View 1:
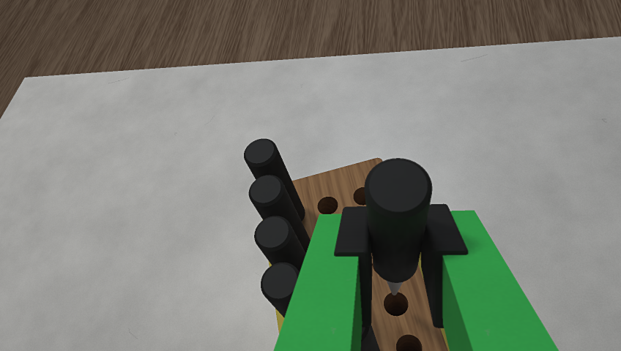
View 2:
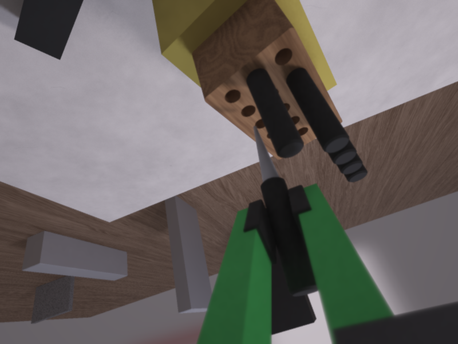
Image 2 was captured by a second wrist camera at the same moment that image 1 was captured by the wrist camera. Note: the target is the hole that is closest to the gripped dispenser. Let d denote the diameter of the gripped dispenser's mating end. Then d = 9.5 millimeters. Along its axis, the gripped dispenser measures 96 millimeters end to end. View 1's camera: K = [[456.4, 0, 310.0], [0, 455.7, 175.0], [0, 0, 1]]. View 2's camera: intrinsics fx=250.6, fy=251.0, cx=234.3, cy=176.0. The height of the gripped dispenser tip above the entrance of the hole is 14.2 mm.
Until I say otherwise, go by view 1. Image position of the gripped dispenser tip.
[394, 292]
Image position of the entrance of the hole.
[395, 303]
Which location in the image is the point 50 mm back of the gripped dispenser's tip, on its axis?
[395, 254]
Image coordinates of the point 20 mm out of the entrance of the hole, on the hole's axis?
[393, 287]
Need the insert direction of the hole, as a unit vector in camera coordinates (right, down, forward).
[0.20, 0.53, 0.83]
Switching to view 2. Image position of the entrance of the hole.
[248, 111]
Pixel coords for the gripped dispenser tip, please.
[254, 127]
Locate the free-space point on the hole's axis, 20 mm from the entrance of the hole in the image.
[257, 134]
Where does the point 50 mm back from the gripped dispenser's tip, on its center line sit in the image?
[276, 195]
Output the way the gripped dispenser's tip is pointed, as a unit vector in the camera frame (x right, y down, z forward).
[-0.17, -0.80, 0.58]
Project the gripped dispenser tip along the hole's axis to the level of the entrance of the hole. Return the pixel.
[248, 111]
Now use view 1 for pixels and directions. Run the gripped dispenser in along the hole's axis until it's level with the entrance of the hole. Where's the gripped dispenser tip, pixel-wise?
[395, 303]
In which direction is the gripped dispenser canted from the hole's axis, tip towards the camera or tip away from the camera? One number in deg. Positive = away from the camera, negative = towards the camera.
6
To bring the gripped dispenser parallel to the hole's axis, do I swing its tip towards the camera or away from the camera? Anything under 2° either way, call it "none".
towards
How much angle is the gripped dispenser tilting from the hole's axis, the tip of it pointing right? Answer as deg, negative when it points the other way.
-2
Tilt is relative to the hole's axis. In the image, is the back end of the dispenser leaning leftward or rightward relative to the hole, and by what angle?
Rightward, 2°
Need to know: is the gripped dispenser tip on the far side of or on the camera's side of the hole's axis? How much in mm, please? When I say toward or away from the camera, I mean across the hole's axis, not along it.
0.0 mm
